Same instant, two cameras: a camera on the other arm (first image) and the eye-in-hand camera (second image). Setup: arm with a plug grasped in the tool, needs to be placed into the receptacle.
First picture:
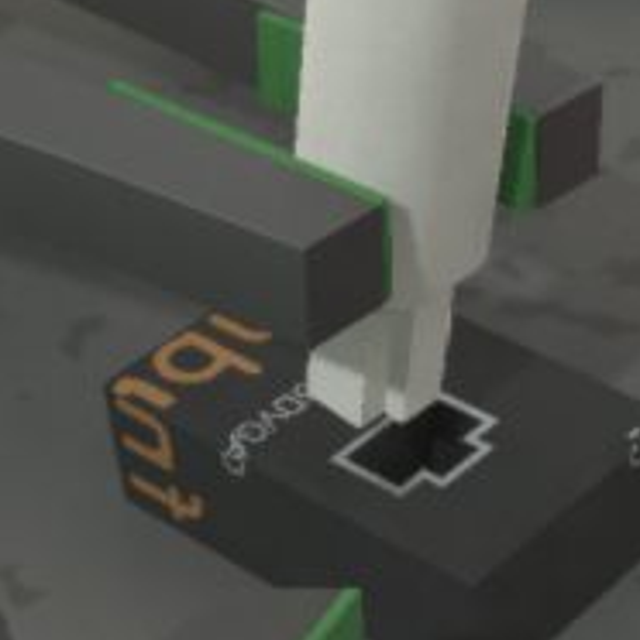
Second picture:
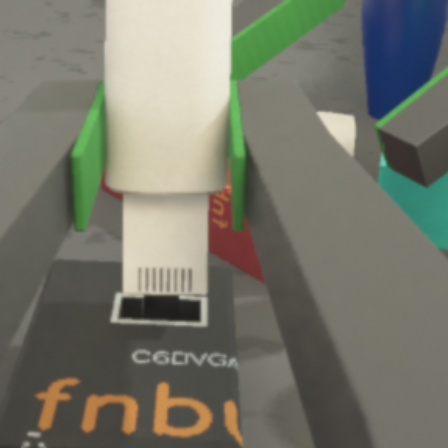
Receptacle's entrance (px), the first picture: [414, 440]
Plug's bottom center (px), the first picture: [376, 382]
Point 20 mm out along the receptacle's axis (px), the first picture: [402, 262]
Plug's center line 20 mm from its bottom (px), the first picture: [393, 210]
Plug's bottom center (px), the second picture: [165, 287]
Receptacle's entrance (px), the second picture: [160, 309]
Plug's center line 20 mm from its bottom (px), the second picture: [167, 150]
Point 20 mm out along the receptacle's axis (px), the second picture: [165, 183]
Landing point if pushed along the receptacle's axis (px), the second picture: [164, 322]
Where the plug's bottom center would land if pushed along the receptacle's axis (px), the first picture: [380, 429]

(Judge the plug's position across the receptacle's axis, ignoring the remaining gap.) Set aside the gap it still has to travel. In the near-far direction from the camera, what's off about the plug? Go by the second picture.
It's too near the camera.

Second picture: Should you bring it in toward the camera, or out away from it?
Out away from it

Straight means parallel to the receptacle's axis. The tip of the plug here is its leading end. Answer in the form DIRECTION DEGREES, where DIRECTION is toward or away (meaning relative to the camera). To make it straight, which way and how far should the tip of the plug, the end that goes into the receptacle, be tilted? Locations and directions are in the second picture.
away 9

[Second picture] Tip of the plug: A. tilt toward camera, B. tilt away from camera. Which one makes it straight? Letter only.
B

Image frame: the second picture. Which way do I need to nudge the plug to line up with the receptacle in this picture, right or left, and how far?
Left, 1 mm

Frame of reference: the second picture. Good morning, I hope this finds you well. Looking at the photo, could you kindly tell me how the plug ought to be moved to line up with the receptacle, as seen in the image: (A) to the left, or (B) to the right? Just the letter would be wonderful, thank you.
A

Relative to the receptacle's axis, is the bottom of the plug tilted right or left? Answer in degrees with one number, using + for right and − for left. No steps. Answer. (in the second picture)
1

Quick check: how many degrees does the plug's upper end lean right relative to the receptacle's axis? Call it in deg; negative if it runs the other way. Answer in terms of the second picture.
-1
